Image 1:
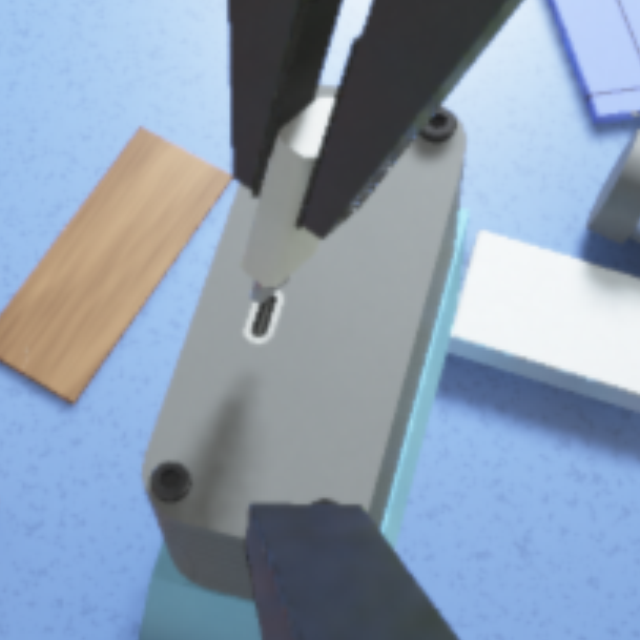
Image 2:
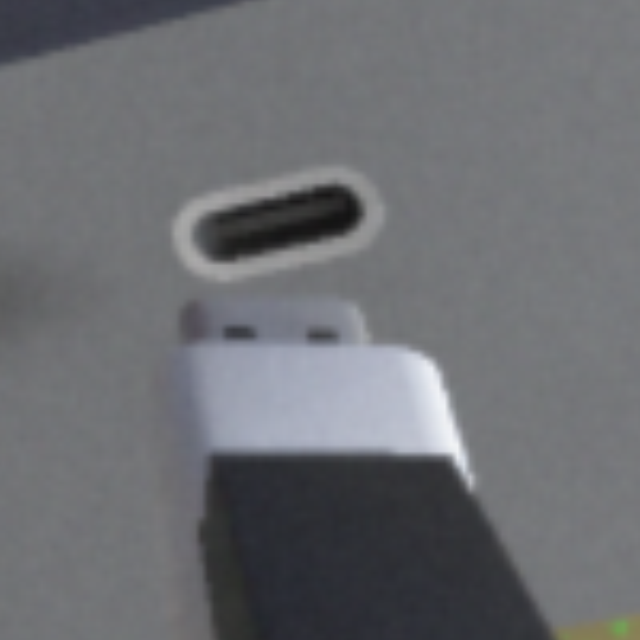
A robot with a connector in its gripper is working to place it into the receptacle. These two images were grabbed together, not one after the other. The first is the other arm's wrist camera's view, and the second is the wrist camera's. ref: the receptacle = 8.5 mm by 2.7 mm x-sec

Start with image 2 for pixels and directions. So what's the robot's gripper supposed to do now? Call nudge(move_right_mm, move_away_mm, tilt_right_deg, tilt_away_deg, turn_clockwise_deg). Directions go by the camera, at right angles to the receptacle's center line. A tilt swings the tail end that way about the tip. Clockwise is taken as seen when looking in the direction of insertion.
nudge(-1.2, -0.8, -17, -2, -23)
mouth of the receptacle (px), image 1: (263, 315)
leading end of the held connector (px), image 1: (269, 288)
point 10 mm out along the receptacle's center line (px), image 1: (259, 282)
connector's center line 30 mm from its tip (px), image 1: (312, 148)
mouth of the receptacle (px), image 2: (277, 223)
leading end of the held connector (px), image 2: (269, 318)
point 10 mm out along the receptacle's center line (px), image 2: (244, 310)
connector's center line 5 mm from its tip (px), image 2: (283, 379)
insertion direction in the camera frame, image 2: [0.27, -0.31, 0.91]
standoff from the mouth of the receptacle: 8.1 mm
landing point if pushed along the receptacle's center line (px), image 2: (294, 247)
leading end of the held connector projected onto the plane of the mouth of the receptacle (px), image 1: (272, 314)
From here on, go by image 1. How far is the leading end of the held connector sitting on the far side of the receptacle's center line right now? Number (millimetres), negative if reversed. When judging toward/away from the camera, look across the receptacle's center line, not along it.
-0.1
